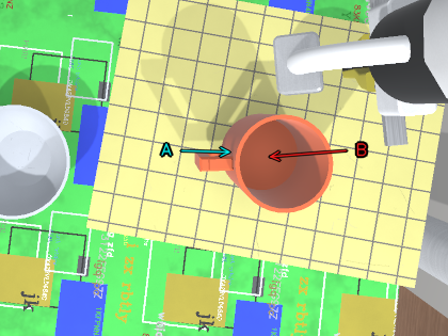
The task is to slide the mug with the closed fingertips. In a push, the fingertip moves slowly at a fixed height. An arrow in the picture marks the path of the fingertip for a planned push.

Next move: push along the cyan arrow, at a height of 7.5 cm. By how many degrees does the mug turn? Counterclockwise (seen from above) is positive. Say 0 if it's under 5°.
0
